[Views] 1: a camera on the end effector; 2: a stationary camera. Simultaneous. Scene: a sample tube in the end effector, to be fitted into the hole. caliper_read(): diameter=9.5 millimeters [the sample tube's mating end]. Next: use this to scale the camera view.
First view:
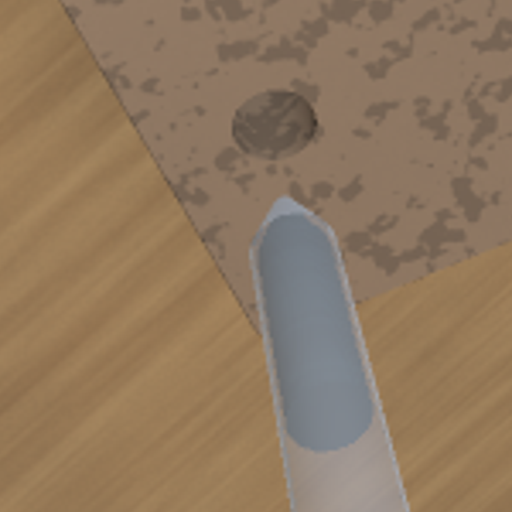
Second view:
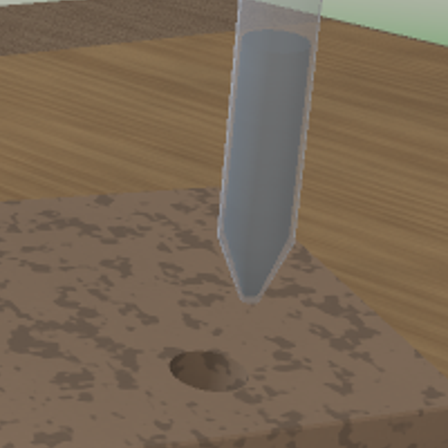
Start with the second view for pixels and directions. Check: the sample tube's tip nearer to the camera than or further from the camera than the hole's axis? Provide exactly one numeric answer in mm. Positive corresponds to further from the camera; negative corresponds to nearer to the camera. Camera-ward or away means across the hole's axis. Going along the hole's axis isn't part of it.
0.6
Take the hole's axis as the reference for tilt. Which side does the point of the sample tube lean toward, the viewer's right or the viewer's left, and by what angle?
The viewer's right, 4°
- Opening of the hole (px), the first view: [274, 125]
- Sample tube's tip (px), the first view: [284, 205]
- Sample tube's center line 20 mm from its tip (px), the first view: [308, 318]
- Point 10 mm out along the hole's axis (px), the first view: [283, 177]
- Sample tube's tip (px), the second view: [249, 299]
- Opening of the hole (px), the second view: [209, 371]
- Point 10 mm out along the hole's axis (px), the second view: [221, 302]
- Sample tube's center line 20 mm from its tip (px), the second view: [264, 150]
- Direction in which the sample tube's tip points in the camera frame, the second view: [-0.07, 0.88, 0.48]
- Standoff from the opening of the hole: 10.8 mm
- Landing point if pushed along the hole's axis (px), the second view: [235, 373]
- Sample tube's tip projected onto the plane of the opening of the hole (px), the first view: [274, 149]
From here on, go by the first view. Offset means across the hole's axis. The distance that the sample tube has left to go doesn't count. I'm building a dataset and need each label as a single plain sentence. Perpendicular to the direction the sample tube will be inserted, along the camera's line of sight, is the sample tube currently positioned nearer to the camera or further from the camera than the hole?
It is positioned further from the camera.
